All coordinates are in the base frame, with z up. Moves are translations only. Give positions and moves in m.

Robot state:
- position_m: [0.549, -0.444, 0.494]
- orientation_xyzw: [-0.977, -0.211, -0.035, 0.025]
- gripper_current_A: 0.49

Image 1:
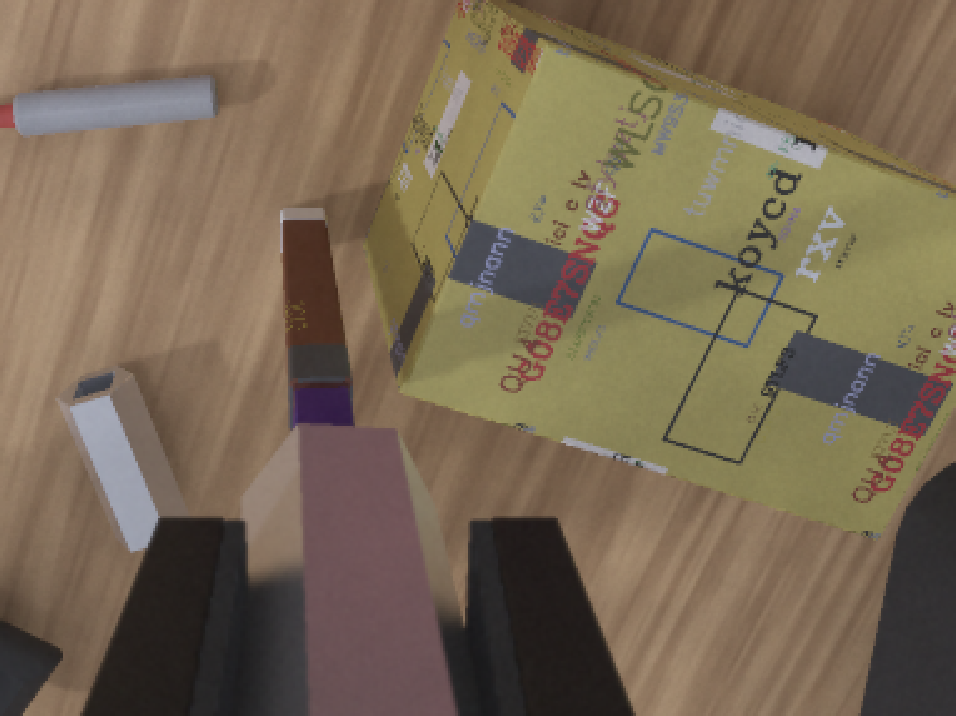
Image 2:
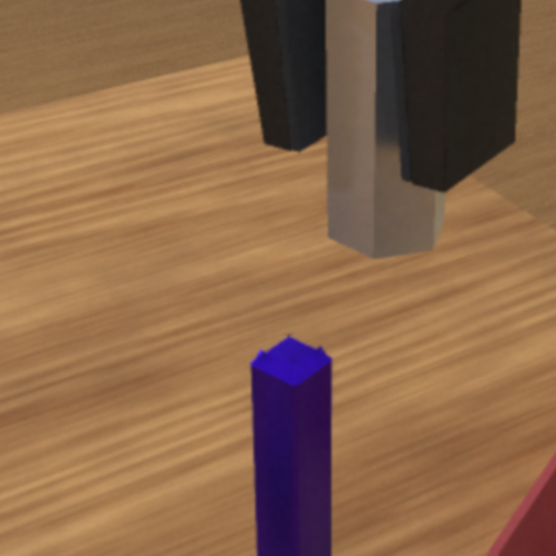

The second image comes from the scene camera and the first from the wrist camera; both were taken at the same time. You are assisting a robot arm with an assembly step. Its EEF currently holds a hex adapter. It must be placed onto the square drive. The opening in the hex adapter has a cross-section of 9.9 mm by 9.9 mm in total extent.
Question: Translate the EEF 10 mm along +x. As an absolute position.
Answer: [0.559, -0.444, 0.494]
